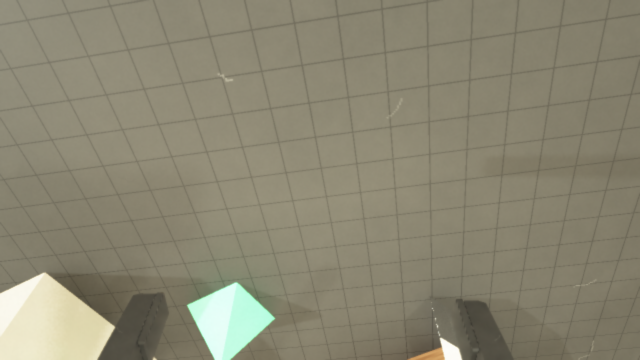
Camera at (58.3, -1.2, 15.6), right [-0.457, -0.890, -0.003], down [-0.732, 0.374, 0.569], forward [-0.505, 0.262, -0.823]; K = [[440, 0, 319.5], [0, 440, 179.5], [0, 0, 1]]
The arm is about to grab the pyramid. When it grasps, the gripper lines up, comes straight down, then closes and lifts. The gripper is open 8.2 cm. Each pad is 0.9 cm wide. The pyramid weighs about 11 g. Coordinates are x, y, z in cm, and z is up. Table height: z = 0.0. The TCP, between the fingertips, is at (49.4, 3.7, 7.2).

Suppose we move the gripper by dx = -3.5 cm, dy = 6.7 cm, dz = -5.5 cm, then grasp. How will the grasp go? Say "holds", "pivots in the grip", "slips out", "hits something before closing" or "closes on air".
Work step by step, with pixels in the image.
Open fingertips: (133, 295) and (308, 299)
Their height above the table: 1.7 cm
Way in: clear.
Between the pads: nothing. They close 1.6 cm to the side of it.
Answer: closes on air
